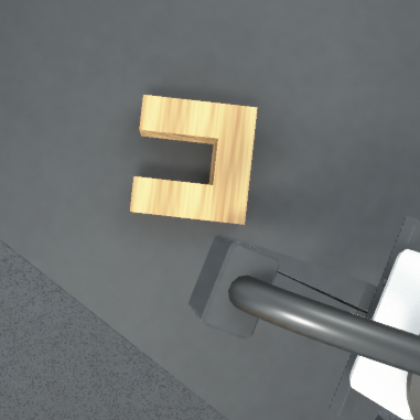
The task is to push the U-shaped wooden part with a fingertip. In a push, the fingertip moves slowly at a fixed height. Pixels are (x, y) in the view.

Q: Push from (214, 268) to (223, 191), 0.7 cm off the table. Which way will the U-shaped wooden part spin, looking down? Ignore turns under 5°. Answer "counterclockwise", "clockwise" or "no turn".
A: counterclockwise
